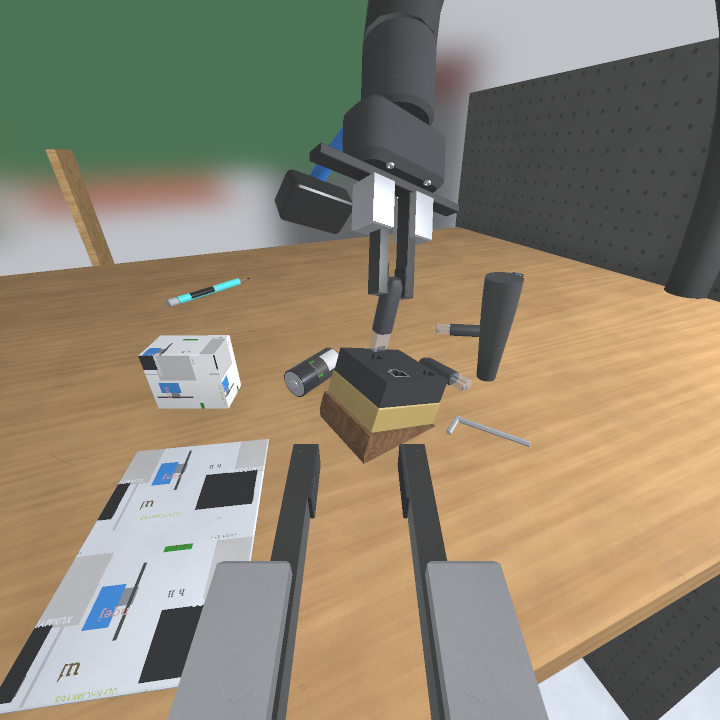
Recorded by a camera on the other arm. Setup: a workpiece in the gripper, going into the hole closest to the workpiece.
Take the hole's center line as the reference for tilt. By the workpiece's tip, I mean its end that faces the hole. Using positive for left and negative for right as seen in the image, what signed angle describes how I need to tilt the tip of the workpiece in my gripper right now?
4°
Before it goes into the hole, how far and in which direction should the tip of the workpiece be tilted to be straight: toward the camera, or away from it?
11° toward the camera
